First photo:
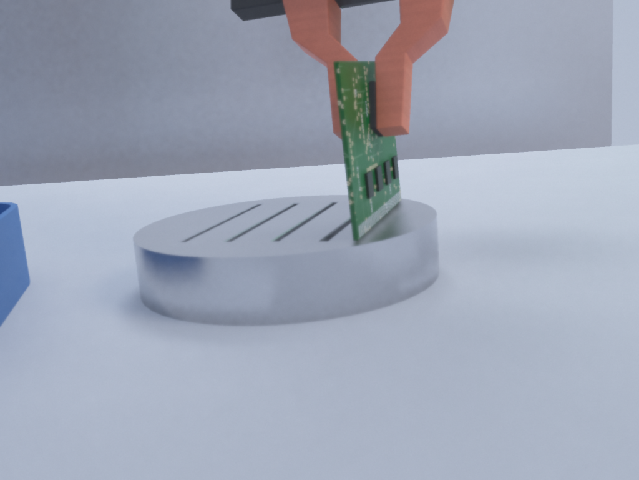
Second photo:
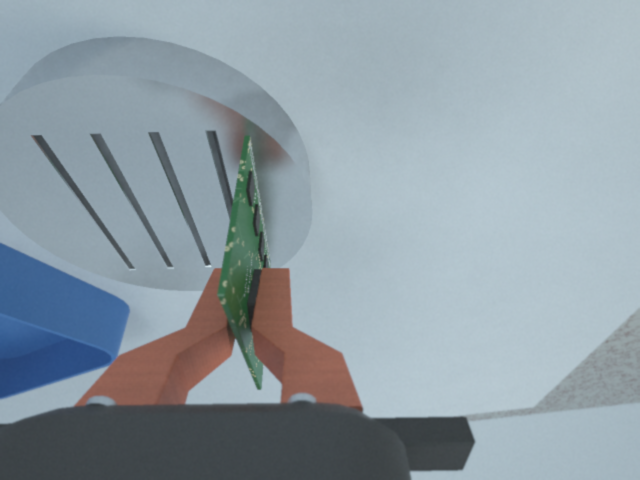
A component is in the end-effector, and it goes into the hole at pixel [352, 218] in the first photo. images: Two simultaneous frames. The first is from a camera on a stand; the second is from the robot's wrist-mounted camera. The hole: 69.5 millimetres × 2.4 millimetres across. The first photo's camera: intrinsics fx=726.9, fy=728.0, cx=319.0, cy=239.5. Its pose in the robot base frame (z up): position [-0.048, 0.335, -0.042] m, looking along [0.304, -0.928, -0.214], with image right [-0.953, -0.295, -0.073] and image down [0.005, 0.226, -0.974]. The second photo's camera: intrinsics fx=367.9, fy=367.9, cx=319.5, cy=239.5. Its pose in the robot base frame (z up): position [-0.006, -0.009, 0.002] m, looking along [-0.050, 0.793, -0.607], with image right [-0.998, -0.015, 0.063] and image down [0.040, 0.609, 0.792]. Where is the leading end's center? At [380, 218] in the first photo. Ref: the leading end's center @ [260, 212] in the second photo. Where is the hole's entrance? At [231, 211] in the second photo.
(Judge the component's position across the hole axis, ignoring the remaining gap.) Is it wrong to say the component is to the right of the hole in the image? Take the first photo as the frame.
No
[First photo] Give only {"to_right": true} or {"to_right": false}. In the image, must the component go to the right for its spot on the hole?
{"to_right": false}
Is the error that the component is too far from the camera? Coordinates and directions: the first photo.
No
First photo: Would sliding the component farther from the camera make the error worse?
No
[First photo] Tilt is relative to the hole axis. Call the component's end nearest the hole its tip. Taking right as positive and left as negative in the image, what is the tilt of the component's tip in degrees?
2.5°
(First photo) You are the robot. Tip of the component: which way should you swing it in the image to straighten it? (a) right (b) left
b
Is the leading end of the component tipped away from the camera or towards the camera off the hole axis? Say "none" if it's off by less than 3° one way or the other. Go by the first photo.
none
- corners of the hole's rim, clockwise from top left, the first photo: [320, 240], [371, 201], [377, 201], [327, 240]
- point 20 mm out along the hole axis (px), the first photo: [348, 162]
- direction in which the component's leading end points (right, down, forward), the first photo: [0.12, 0.97, 0.20]
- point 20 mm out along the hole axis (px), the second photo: [226, 256]
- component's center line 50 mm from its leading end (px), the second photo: [246, 344]
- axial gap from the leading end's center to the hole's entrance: 0.2 mm
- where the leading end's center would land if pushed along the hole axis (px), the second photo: [260, 212]
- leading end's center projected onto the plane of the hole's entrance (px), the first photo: [380, 218]
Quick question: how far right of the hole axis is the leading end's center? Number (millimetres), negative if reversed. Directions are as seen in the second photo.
10.3
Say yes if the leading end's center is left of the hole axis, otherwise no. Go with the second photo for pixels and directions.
no
